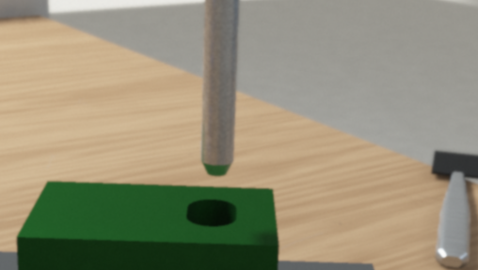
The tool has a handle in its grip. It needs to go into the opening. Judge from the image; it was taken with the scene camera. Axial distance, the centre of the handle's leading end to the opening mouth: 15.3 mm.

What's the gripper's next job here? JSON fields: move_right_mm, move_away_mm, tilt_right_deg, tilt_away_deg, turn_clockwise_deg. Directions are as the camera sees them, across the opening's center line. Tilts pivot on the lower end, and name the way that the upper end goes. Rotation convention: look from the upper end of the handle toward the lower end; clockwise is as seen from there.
{"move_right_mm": -1.0, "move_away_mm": 9.1, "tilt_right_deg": 0, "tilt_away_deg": 0, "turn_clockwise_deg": 0}
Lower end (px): (216, 170)
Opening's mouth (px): (211, 212)
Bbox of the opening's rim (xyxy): [186, 199, 236, 226]
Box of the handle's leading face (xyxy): [207, 165, 226, 176]
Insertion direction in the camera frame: [-0.04, 0.94, 0.34]
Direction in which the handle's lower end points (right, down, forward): [-0.04, 0.94, 0.34]
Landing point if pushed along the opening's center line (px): (215, 225)
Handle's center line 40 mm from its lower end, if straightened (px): (221, 15)
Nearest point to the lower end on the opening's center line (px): (213, 159)
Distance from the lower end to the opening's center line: 9.2 mm
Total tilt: 0 deg
